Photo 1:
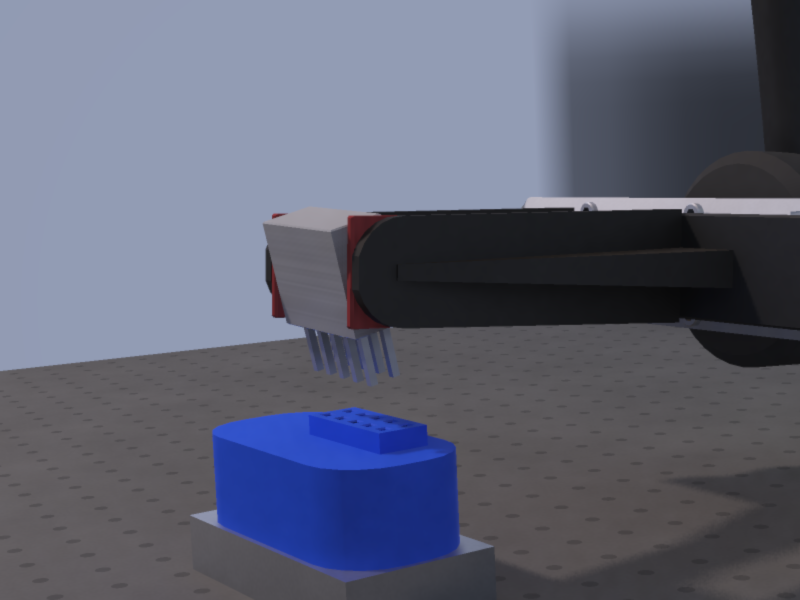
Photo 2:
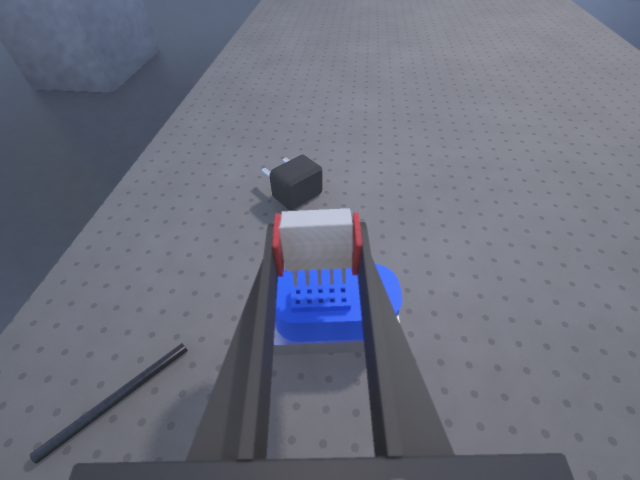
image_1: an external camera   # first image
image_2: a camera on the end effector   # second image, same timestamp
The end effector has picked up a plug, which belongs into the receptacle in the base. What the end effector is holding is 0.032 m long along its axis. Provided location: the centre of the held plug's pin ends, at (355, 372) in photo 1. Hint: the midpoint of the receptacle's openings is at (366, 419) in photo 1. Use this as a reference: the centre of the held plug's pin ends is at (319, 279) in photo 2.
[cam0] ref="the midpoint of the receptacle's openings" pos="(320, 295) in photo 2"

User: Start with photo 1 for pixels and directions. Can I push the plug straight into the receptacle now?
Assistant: Not yet. Tilt the plug's top 9.8° right and 8.1° to the far side, pivoting on its bottom. Shift the plug 1.5 mm right and 1.1 mm to the far side. Then push it straight in.
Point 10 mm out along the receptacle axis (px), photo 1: (363, 369)
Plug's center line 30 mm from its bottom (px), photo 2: (315, 220)
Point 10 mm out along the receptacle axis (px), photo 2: (320, 283)
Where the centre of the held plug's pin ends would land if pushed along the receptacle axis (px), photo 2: (320, 292)
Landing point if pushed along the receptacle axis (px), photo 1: (358, 421)
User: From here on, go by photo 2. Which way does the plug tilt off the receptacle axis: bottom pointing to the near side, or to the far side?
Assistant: Near side
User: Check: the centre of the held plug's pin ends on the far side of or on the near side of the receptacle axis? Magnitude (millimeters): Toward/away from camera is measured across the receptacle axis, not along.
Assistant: Far side, 1.9 mm
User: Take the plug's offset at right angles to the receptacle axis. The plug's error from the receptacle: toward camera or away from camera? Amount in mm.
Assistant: Away from camera, 1.9 mm.
